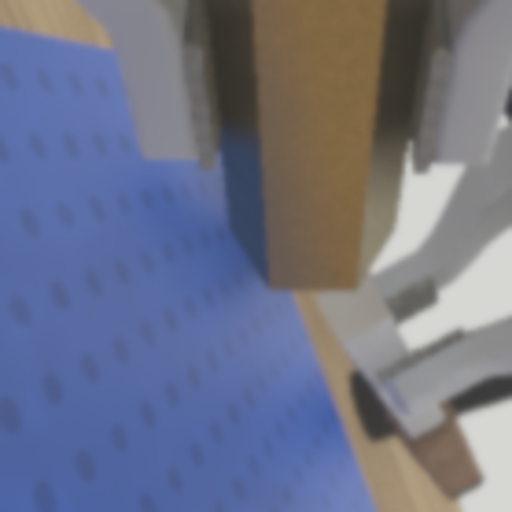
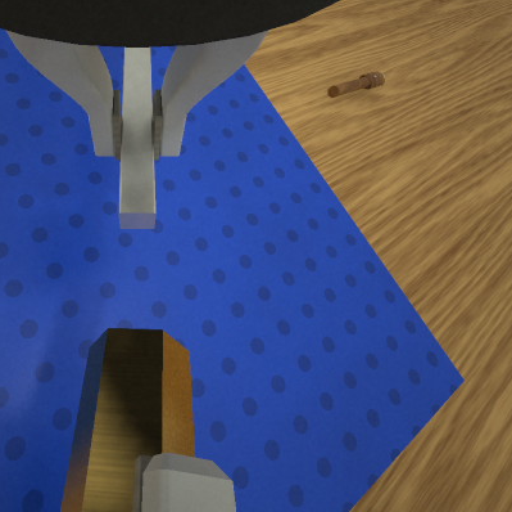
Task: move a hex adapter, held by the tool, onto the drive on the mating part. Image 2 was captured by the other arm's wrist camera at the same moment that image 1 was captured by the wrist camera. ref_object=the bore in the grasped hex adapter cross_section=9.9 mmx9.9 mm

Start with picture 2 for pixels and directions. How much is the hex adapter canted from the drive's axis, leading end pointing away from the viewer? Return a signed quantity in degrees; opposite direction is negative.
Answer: +18

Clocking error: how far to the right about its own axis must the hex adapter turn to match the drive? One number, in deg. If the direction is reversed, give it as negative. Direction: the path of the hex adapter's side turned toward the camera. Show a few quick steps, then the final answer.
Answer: Across its leading end, its midline runs from (92, 346) to (186, 349)
Matched to the drive, that would run from (92, 344) to (185, 351)
So it's rolled about 5° to the left
So: +5

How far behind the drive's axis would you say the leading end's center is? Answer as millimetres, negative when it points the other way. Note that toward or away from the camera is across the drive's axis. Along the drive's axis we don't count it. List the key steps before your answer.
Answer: Picture 2: leading end at (138, 348), drive at (137, 221)
Picture 1: leading end at (312, 231), drive at (353, 306)
Let g be the gap along the axis, d the offset away from picture 2's camera, and s the offset to the right in picture 2
s ≈ 0.3 mm
In picture 2 it looks 27.1 mm out along the axis: 0.9 g + 0.44 d = 27.1
In picture 1 it looks 0.7 mm across the axis (right is positive): -1.0 d - 0.05 s = 0.7
Solving: g = 30.5 mm, d = -0.7 mm
So: -0.7

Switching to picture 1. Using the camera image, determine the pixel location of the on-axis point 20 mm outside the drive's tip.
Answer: (325, 261)

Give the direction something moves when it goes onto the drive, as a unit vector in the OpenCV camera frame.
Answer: [0.23, 0.32, 0.92]

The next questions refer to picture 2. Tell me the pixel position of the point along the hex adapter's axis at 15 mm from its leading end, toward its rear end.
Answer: (133, 433)

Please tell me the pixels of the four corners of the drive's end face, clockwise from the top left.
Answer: (118, 213), (156, 213), (154, 229), (120, 229)

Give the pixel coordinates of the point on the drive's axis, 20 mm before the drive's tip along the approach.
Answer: (137, 298)

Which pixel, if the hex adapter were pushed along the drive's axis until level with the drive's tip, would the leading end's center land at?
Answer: (138, 220)

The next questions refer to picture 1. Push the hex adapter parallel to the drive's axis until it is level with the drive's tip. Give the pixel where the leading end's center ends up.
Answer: (357, 305)
